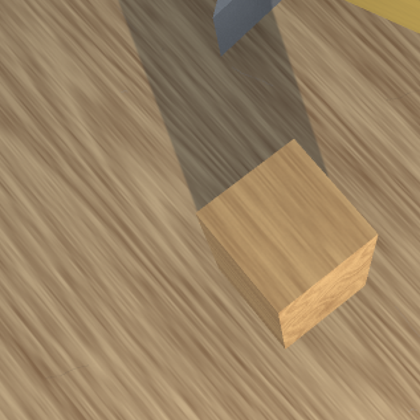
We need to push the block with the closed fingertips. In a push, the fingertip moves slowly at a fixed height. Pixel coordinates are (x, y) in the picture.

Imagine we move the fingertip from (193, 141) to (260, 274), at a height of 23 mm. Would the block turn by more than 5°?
Yes.
